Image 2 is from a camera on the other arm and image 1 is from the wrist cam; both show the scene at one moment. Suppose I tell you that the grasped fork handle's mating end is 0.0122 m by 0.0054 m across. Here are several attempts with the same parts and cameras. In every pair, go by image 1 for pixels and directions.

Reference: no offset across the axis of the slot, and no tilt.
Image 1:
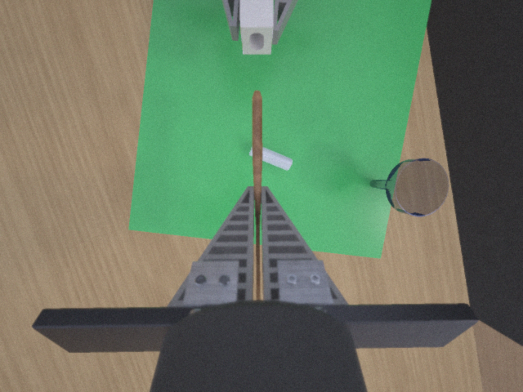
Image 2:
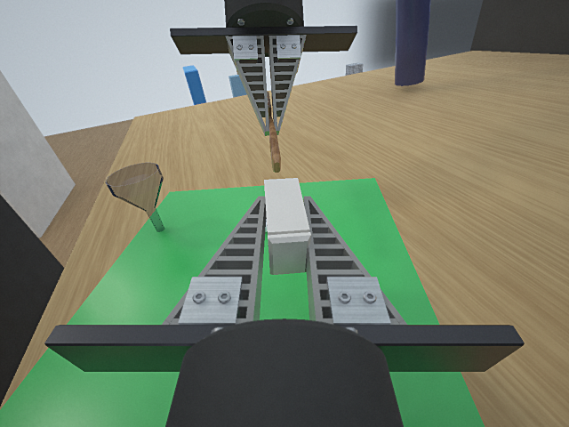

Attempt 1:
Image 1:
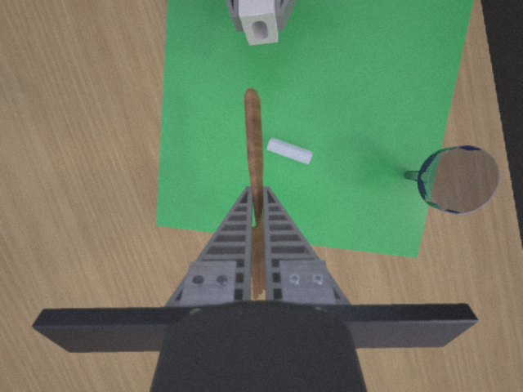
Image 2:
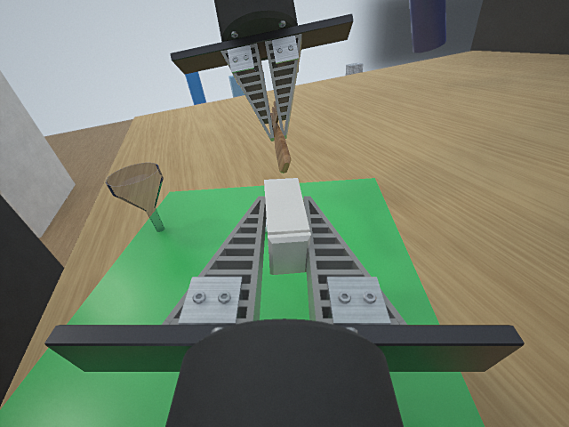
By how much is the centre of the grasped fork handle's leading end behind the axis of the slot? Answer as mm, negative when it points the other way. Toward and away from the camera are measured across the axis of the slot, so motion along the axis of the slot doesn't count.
+1.9

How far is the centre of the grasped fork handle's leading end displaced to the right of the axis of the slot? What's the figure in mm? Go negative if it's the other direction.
-5.1

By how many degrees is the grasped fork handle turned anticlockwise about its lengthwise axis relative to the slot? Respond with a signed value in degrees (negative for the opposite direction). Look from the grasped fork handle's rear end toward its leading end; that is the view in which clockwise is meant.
+19

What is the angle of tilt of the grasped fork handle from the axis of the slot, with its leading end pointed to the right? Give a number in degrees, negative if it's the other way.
-2
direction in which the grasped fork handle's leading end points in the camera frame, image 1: [-0.05, -0.99, -0.09]

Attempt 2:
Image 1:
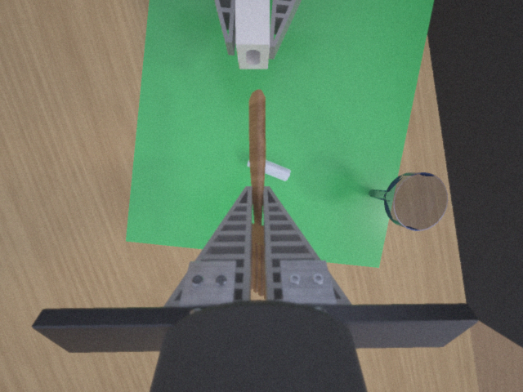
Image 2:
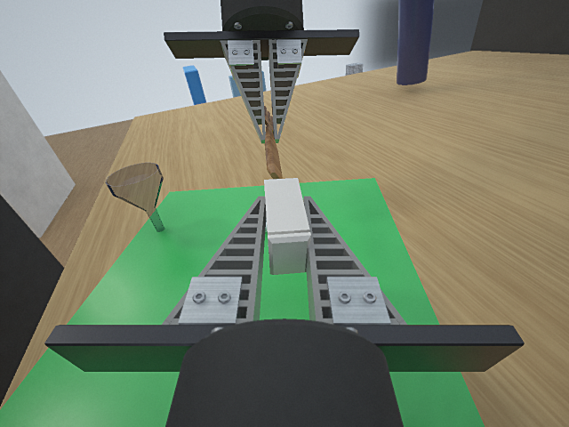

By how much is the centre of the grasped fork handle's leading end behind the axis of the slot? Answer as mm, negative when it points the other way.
0.0

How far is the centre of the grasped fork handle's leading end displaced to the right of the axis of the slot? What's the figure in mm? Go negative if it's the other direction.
+1.8

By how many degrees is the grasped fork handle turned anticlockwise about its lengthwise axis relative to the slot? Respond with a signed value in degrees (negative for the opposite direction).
-32

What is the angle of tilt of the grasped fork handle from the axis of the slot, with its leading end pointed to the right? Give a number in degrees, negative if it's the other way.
0
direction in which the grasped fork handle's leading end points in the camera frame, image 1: [-0.01, -1.00, -0.03]

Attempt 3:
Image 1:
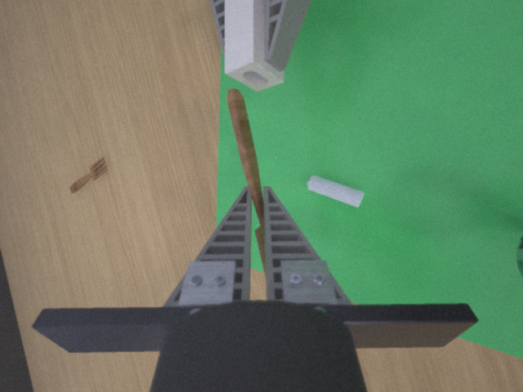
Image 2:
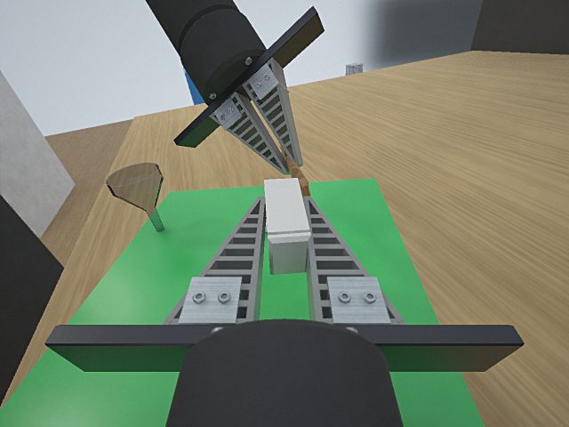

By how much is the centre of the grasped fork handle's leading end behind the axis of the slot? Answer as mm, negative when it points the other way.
+8.2

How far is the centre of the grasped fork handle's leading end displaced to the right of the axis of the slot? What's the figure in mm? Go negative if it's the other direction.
-10.6

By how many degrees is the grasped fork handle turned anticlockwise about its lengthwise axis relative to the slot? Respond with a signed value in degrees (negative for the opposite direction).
-11

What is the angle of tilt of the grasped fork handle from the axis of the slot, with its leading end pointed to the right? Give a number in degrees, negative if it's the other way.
-13
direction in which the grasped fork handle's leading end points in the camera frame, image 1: [-0.21, -0.96, -0.19]

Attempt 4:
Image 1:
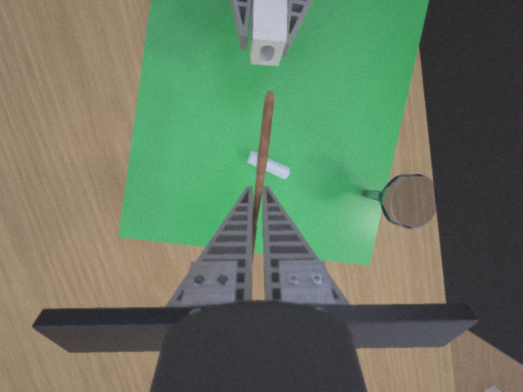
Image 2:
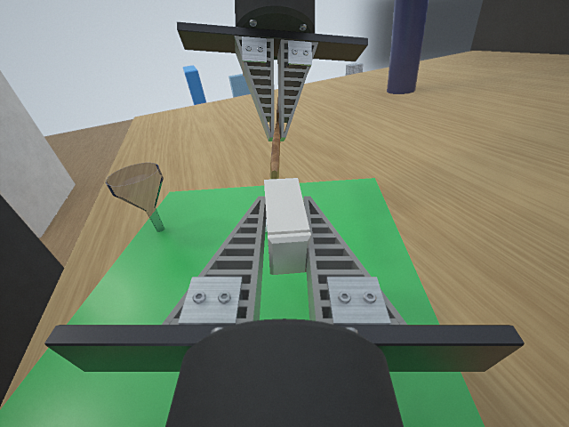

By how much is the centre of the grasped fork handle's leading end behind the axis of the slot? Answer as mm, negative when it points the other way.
+1.1

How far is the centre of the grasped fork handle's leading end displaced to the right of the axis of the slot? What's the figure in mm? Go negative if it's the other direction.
+2.0

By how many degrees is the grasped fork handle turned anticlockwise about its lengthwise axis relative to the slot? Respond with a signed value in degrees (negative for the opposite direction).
+3

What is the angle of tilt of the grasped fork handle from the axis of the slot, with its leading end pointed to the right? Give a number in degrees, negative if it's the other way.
+6
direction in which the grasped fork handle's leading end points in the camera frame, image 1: [0.12, -0.99, 0.01]
